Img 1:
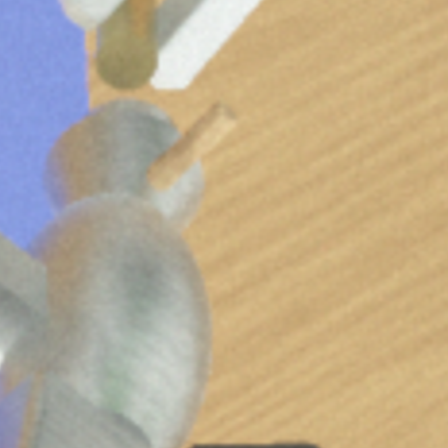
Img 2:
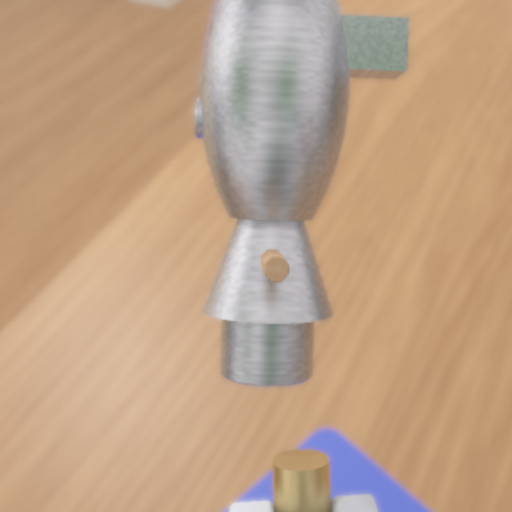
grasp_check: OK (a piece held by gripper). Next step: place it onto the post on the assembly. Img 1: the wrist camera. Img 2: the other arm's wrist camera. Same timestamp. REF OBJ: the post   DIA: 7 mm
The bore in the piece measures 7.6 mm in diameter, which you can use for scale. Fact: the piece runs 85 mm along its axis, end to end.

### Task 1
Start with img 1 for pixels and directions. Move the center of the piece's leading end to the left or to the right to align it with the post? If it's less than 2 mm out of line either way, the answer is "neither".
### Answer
neither
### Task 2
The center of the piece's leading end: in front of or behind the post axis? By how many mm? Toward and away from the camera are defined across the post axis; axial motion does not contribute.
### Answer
5.3 mm behind
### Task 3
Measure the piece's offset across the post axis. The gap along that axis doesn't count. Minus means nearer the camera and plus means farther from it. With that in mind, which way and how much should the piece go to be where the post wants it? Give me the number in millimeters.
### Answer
-5.3 mm
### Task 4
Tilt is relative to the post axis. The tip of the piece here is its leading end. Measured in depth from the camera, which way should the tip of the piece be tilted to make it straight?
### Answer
Toward the camera
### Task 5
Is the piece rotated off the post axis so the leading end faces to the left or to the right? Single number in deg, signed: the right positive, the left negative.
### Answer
3.3
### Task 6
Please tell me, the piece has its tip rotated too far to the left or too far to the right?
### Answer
Too far to the right.
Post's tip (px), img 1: x=126, y=62
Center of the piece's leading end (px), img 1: x=127, y=146
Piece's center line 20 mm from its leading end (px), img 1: x=115, y=243
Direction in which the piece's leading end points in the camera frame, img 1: [0.07, -0.37, 0.92]
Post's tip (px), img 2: x=300, y=459
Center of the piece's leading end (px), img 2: x=266, y=374
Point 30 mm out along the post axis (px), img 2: x=290, y=213
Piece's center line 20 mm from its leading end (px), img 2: x=270, y=216
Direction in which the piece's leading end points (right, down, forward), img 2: [-0.03, 1.00, 0.04]
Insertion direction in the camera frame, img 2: [0.04, 1.00, 0.05]
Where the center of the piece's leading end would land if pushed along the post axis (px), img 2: x=269, y=449
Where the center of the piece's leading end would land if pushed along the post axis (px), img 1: x=128, y=105
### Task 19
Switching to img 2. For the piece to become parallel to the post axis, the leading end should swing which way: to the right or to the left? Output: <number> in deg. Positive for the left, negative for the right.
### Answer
-3.9
